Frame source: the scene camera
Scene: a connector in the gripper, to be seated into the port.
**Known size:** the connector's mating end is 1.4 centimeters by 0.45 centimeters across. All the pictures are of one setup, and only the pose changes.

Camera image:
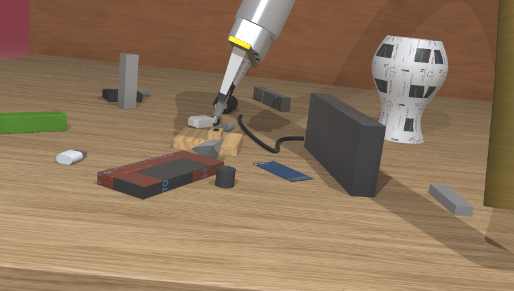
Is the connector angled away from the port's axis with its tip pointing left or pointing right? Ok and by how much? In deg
left, 15°
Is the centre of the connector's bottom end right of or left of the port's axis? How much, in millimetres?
left, 2.6 mm
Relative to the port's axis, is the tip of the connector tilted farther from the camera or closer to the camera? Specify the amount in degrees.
closer, 6°
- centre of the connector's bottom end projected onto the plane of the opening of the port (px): [213, 129]
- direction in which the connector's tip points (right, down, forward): [-0.34, 0.93, 0.11]
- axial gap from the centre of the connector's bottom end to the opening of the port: 8.4 mm

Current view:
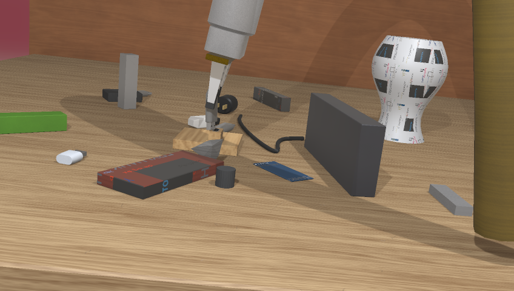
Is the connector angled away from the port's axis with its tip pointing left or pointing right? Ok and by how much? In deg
right, 4°
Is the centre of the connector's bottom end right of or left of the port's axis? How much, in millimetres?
left, 5.7 mm
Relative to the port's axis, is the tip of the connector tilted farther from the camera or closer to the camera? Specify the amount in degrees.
closer, 4°
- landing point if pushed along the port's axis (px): [211, 129]
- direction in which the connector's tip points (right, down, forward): [-0.03, 0.99, 0.17]
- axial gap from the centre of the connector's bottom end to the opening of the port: 0.5 mm

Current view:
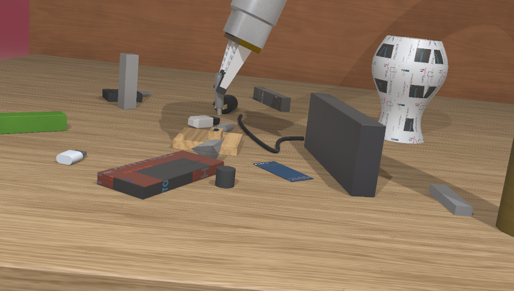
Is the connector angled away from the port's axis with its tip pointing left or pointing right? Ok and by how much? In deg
right, 5°
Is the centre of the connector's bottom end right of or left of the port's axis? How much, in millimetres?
right, 1.7 mm
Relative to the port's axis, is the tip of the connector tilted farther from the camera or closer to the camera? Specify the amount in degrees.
farther, 11°
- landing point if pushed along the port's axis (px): [217, 130]
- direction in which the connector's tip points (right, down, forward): [-0.02, 0.91, 0.42]
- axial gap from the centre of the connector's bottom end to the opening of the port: 20.1 mm

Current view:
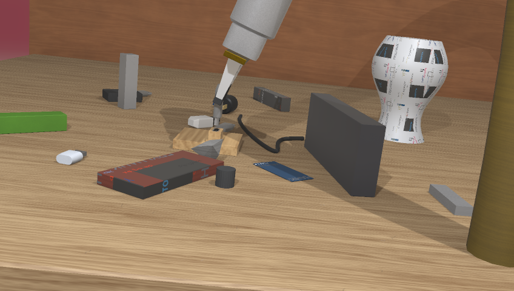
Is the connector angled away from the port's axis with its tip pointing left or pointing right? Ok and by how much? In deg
0°
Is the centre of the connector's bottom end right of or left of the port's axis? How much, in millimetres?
0.0 mm
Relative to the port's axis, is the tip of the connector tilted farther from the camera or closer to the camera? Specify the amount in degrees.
0°
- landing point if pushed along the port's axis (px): [216, 129]
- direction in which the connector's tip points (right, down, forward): [-0.10, 0.97, 0.24]
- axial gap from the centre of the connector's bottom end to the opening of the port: 6.5 mm

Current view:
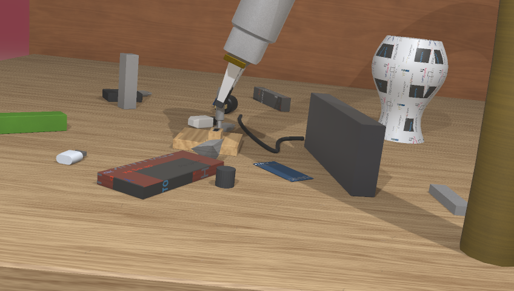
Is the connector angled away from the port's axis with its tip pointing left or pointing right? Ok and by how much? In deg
right, 2°
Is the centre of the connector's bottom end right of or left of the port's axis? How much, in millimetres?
right, 3.2 mm
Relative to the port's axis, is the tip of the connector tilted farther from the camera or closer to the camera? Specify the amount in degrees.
closer, 6°
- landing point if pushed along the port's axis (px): [219, 129]
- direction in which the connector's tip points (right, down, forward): [-0.06, 0.99, 0.14]
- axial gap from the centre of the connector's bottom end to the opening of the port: 2.2 mm

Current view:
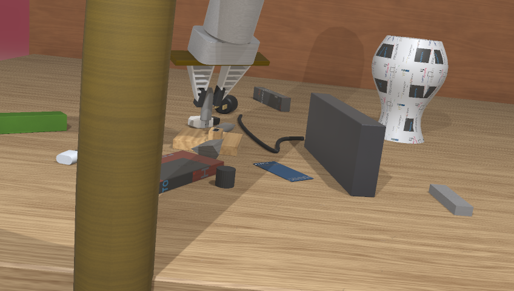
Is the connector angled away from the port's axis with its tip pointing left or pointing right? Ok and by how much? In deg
0°
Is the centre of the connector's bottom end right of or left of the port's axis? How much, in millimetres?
left, 13.3 mm
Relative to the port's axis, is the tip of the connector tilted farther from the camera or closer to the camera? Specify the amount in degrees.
closer, 3°
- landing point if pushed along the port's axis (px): [204, 127]
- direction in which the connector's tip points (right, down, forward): [-0.11, 0.98, 0.19]
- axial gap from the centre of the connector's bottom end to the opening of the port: 0.5 mm

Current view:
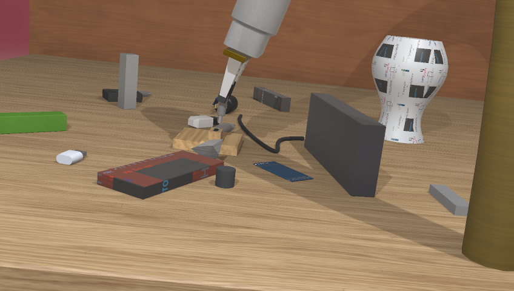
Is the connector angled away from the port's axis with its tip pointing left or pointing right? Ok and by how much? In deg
left, 4°
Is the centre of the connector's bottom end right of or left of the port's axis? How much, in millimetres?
right, 2.9 mm
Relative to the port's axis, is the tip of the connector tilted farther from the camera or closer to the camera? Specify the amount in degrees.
closer, 2°
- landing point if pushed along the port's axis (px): [218, 129]
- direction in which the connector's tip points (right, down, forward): [-0.18, 0.96, 0.20]
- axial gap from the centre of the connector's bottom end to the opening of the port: 8.6 mm
